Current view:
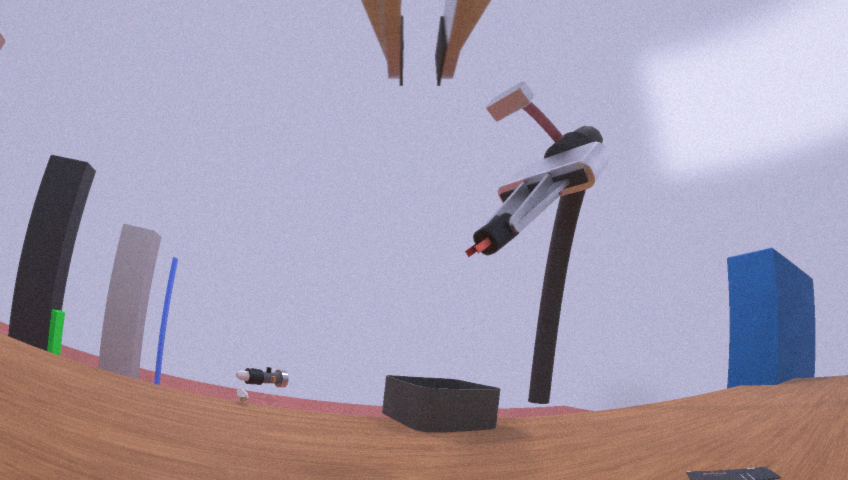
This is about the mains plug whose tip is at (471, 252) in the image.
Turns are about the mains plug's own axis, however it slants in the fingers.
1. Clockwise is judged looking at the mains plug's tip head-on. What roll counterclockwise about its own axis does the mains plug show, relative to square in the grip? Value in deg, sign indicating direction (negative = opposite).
9
